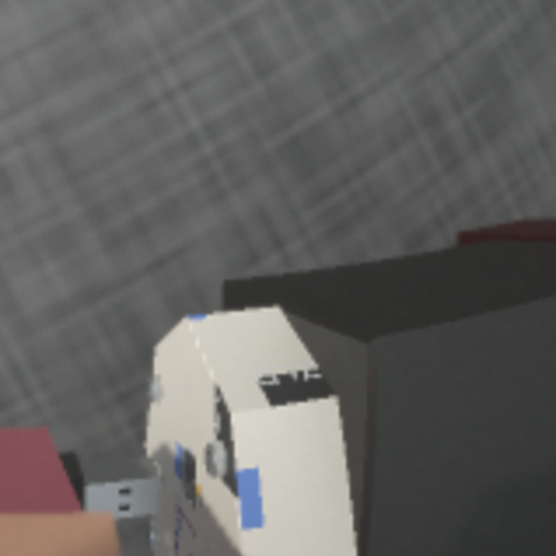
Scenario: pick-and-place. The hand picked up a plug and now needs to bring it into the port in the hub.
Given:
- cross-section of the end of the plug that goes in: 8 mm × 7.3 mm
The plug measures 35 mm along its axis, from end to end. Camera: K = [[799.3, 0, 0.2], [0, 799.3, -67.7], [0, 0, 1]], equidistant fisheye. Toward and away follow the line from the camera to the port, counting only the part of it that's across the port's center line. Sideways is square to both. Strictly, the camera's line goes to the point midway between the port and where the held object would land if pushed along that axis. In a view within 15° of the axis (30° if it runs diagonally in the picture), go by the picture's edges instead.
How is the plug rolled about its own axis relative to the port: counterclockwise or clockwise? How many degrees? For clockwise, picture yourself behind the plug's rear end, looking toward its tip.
Can't tell exactly from this view: probably between 45° clockwise and 10° clockwise. I'd look again from closer, or from another side.

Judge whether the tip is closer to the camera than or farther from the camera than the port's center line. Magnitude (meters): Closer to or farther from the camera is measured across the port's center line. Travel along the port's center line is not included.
Unclear from this view: probably between 0.0080 m closer and 0.0020 m farther. A closer look or another angle would help.
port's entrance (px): (189, 475)
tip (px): (155, 481)
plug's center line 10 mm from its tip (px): (93, 488)
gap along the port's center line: 0.0057 m
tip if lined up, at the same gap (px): (154, 479)
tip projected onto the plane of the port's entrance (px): (190, 477)
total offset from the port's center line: 0.0011 m
